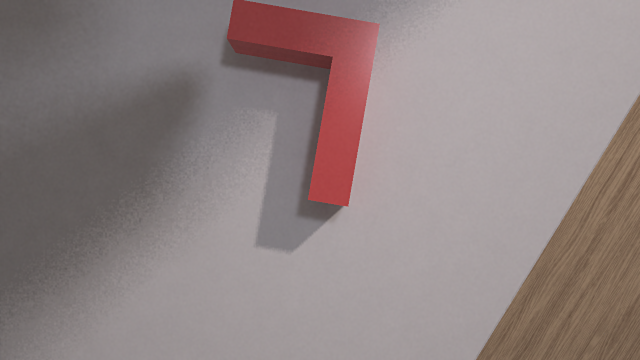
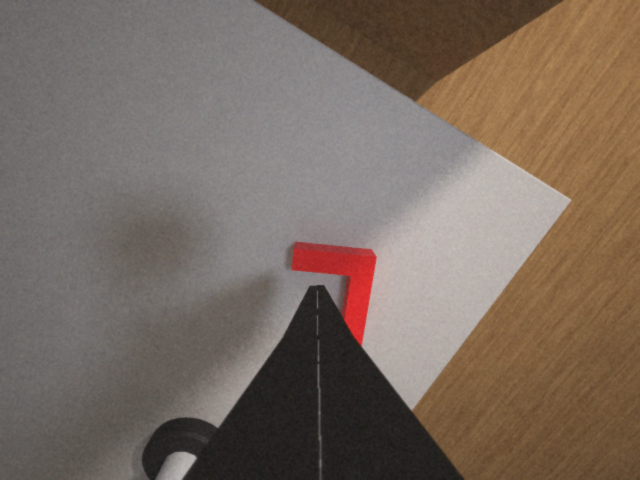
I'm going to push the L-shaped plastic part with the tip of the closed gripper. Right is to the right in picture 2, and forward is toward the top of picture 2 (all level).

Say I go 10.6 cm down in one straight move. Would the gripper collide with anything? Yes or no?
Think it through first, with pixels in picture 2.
Path of the gripper's tip: (317, 297) to (316, 244)
Height above the table: 11.3 cm to 0.8 cm
After 9.1 cm, a finger hits the L-shaped plastic part at (320, 251).
Answer: Yes
